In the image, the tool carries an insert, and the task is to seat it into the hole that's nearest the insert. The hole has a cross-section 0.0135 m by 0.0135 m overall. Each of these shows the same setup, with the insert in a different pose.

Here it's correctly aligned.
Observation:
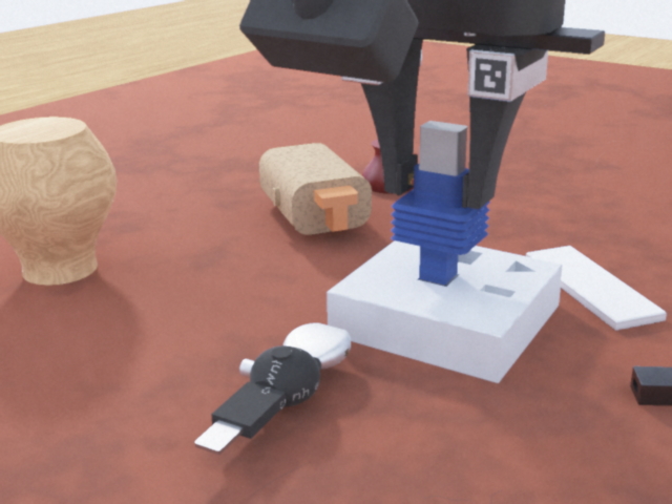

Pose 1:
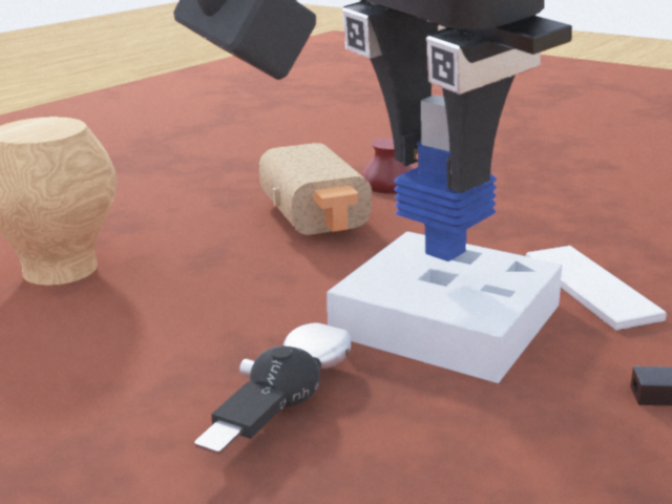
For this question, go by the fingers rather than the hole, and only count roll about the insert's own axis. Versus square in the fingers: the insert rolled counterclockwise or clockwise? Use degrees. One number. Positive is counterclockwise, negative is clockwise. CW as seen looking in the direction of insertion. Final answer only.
13

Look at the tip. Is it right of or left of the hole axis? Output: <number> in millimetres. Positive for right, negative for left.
3

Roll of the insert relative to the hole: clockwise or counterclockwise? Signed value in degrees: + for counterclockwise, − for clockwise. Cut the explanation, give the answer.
-13

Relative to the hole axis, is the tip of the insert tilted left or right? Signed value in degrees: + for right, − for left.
2

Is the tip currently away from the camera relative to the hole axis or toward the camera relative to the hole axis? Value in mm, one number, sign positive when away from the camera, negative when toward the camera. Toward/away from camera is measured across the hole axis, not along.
1

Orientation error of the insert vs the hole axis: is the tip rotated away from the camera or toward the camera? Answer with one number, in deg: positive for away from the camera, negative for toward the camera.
2
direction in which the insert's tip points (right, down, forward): [0.06, 0.90, 0.44]

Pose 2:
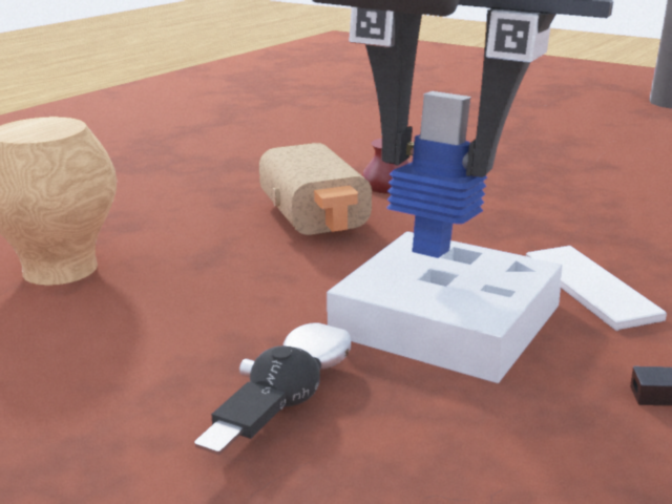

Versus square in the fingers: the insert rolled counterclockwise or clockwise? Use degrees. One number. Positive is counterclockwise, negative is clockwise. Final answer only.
-8

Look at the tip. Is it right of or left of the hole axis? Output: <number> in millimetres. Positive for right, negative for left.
-4

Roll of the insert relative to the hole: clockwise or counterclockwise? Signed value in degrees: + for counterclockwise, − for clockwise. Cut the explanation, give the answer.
2

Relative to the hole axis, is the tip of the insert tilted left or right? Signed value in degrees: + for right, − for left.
-4

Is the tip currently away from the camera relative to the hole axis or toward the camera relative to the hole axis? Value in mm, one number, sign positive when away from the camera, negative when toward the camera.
1

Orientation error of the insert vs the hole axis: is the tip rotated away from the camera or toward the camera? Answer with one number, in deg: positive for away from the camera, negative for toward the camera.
-5
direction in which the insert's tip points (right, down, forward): [-0.06, 0.94, 0.33]
